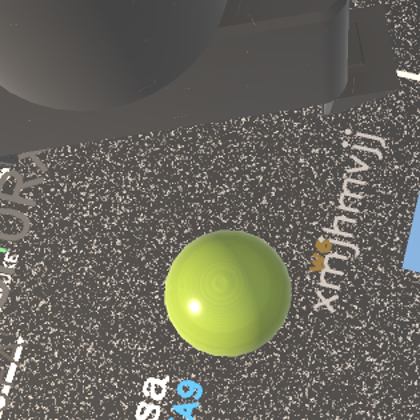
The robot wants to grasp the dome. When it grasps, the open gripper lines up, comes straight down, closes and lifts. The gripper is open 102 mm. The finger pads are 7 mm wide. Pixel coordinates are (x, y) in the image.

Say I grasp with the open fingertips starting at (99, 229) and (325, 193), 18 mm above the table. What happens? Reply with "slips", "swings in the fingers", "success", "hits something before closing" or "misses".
misses
